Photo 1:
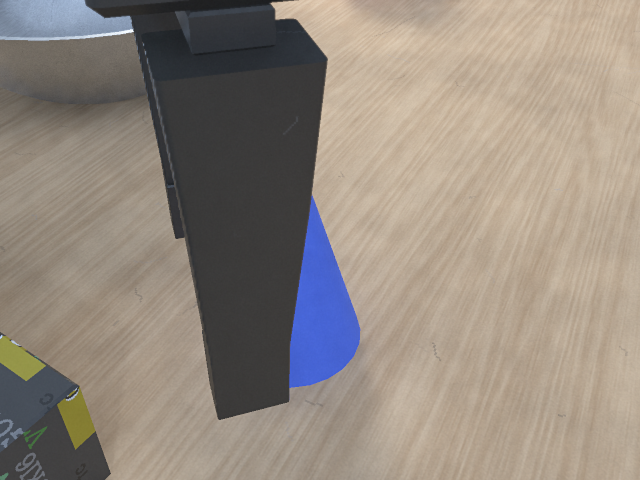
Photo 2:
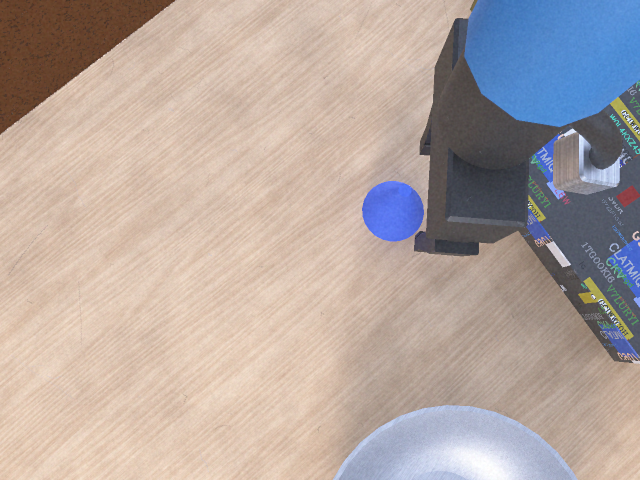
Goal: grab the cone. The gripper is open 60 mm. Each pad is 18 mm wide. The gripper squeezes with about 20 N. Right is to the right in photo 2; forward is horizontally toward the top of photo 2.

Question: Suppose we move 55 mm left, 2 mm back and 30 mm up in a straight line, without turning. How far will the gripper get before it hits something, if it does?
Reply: All the way
